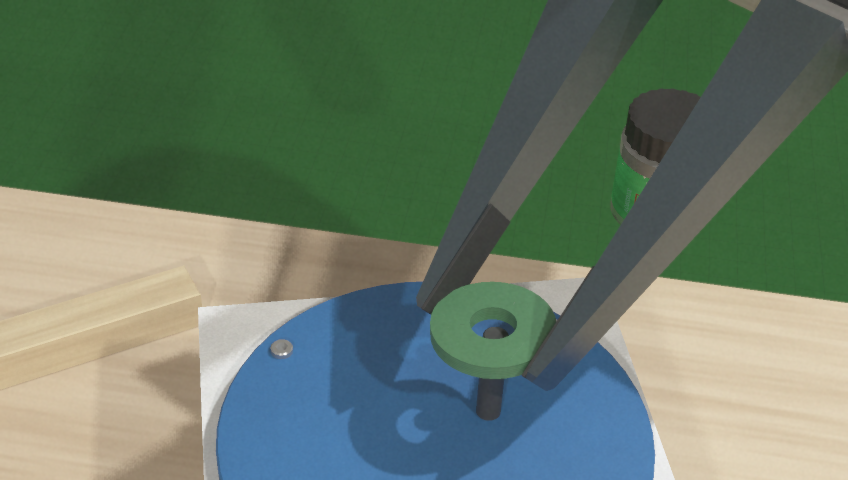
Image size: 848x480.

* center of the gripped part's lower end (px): (492, 335)
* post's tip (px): (496, 334)
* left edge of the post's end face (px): (484, 333)
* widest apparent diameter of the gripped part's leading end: 125 px
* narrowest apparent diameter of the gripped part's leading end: 85 px
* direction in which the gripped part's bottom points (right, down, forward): [0.01, 0.78, 0.63]
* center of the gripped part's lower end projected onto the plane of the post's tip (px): (492, 338)

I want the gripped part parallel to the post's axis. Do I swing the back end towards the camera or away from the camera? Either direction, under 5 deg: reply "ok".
ok

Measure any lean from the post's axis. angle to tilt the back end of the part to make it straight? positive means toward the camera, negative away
+2°

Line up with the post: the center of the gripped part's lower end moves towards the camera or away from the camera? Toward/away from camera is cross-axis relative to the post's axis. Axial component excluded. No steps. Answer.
away

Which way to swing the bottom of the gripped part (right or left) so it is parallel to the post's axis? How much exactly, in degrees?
left, 3 deg

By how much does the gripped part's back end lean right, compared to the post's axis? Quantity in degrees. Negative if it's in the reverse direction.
-3
